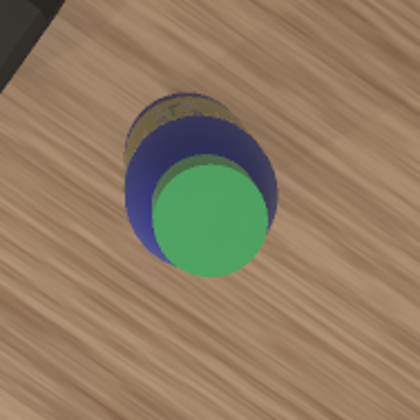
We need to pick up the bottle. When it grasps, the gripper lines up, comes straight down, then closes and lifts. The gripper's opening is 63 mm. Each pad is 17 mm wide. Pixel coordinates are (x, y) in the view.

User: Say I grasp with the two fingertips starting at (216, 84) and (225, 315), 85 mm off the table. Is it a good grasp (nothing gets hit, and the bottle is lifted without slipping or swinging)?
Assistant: Yes.
